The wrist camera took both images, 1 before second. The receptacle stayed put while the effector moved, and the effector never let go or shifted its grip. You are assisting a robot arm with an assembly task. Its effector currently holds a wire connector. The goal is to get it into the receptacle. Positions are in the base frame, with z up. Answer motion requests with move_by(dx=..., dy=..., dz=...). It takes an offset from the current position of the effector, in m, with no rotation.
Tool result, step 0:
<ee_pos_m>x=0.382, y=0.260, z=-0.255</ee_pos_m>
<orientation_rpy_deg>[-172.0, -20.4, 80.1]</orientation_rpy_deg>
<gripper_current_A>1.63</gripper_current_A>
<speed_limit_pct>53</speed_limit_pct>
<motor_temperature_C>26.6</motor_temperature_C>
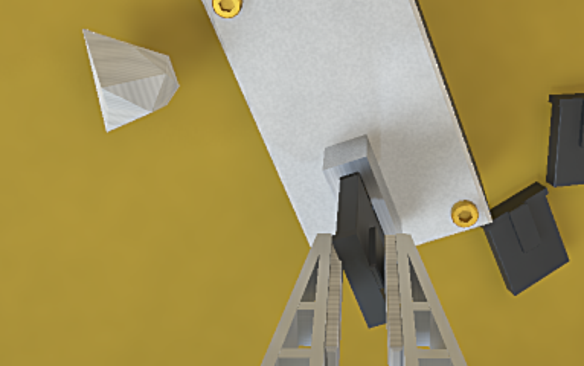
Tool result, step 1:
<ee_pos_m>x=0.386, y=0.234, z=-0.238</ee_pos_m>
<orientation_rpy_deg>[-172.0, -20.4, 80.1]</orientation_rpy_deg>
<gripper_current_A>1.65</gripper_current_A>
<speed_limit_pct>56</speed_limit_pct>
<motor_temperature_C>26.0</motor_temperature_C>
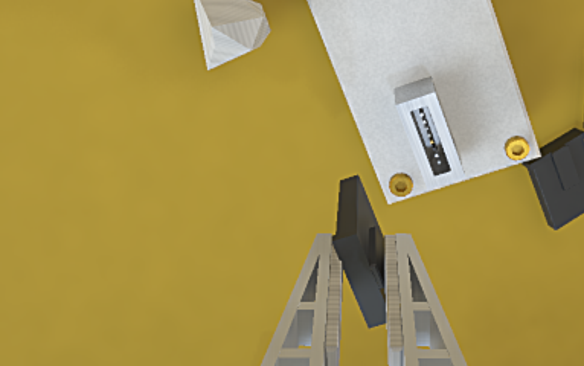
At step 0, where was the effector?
x=0.382, y=0.260, z=-0.255
